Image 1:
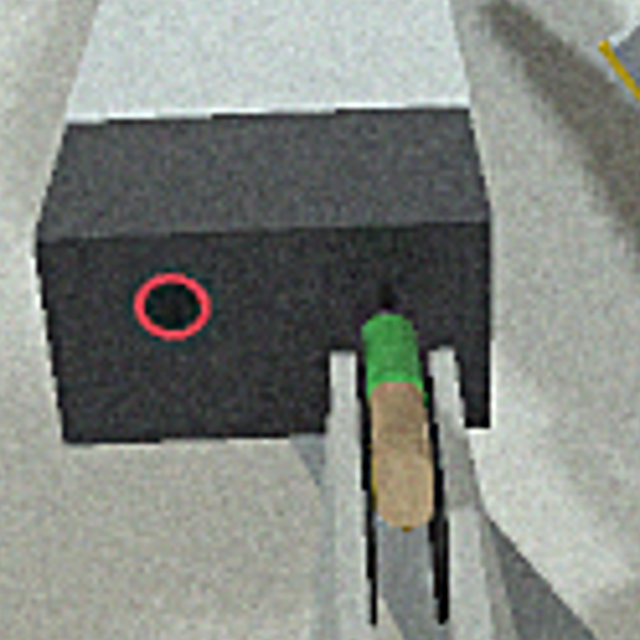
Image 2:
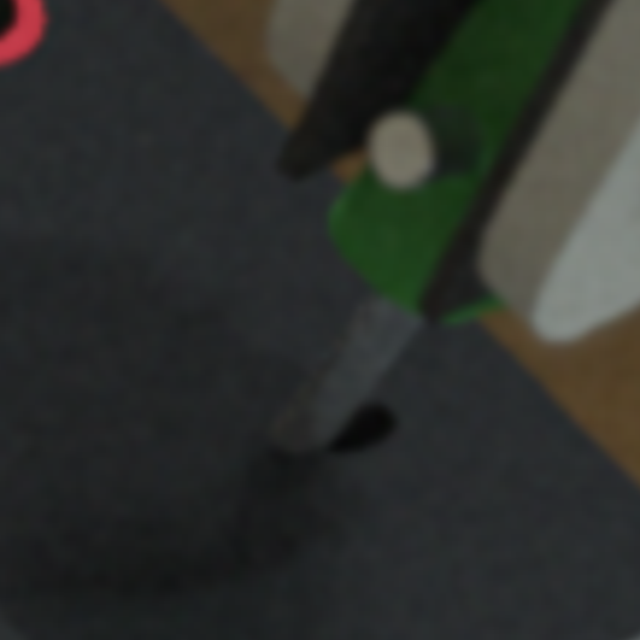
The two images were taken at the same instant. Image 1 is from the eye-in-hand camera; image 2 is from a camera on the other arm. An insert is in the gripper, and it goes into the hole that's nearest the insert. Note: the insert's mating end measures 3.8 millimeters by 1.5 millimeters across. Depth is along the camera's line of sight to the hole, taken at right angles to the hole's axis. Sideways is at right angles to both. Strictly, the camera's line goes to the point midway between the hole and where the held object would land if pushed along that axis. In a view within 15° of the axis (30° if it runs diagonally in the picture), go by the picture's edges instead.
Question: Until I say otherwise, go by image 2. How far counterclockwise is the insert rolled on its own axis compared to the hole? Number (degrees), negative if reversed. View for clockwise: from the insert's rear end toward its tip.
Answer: 0
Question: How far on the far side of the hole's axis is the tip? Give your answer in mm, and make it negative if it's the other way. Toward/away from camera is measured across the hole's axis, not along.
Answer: -3
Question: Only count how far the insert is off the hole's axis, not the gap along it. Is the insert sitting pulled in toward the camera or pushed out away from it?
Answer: Pulled in toward the camera, 3 mm.
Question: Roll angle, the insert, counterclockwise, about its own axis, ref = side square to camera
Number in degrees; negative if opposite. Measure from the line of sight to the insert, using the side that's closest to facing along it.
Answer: -21
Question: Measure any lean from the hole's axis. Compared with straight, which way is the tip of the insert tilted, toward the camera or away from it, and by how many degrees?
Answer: Toward the camera, 8°
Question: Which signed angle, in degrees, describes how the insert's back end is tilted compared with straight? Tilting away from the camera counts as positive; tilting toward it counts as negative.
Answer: +8°
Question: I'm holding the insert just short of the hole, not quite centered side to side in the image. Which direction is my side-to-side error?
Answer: Leftward.
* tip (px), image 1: [385, 323]
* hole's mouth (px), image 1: [387, 297]
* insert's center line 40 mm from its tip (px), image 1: [406, 492]
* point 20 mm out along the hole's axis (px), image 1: [396, 397]
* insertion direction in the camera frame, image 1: [-0.08, -0.54, 0.84]
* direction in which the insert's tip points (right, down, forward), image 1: [-0.09, -0.40, 0.91]
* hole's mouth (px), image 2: [355, 427]
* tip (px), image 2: [302, 435]
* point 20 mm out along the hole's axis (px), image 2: [626, 9]
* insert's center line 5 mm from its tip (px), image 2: [376, 334]
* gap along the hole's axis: 1 mm
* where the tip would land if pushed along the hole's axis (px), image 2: [295, 446]
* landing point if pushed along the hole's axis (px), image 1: [384, 320]
